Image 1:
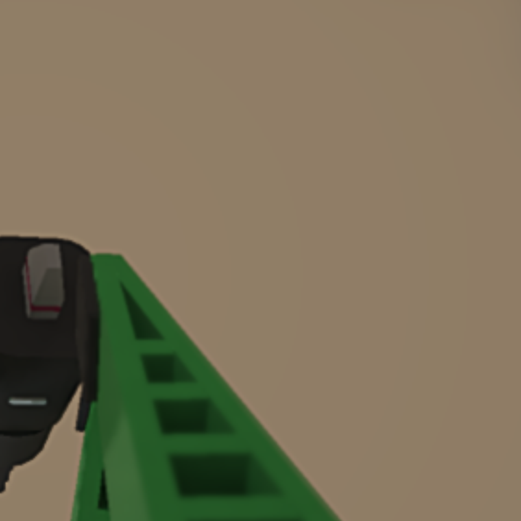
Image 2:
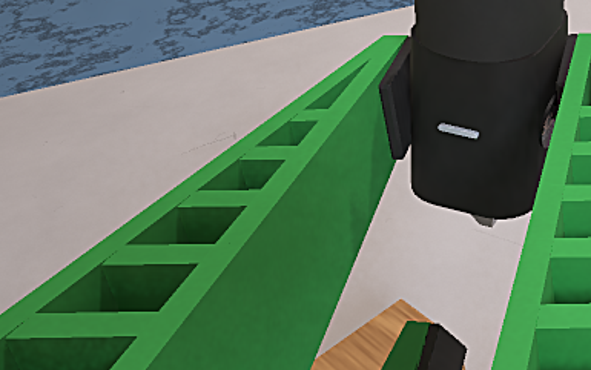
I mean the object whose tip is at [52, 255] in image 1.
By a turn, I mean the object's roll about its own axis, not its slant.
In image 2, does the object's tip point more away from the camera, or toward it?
away
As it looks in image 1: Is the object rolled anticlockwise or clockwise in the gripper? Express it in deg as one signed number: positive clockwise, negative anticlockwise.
-14.5
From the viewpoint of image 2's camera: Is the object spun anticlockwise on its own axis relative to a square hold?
no
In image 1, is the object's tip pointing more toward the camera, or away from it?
toward
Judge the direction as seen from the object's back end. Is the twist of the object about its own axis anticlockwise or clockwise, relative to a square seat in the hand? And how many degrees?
14.5 degrees clockwise
